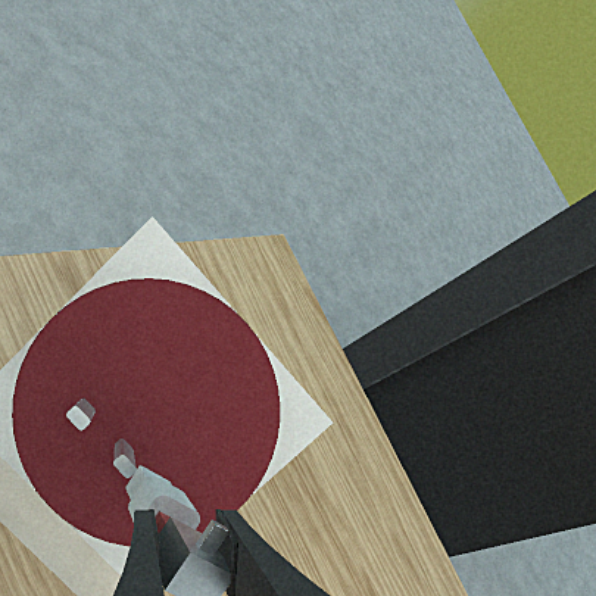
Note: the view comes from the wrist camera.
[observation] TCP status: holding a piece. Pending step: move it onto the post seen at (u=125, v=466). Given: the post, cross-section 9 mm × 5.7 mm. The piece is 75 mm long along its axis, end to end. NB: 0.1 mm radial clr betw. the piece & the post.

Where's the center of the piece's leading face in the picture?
[147, 485]

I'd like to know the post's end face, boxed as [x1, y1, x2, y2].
[113, 454, 136, 478]

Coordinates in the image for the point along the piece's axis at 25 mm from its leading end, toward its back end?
[161, 510]

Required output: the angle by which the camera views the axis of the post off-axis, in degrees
10

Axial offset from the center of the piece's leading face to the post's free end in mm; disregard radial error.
Can't tell exactly when looking along the axis: about 0 to 21 mm. A side view would help.

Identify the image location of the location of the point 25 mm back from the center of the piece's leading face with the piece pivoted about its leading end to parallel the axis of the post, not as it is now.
[151, 500]

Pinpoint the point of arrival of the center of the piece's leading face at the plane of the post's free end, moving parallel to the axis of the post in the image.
[146, 477]

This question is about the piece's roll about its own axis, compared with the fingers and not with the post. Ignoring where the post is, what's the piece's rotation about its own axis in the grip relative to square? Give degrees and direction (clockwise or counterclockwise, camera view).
32° clockwise

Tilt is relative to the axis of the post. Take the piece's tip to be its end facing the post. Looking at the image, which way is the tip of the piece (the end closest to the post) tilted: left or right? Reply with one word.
left

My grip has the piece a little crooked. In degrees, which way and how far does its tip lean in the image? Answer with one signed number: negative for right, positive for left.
8°

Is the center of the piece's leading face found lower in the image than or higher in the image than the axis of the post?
Lower

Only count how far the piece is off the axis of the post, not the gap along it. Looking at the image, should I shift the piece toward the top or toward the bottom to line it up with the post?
Shift it toward the top of the image.

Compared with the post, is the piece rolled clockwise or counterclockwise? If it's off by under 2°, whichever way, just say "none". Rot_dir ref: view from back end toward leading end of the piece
Counterclockwise

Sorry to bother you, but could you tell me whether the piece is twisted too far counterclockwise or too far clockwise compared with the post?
Counterclockwise

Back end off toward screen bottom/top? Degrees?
Toward screen bottom, 8°

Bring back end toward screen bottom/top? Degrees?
Toward screen top, 8°
